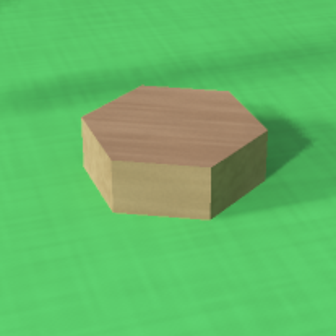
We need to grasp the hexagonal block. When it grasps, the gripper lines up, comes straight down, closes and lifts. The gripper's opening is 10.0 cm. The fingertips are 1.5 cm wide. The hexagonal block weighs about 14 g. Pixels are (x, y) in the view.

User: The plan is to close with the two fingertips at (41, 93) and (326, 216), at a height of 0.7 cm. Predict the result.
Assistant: It's held firmly, and lifts cleanly.
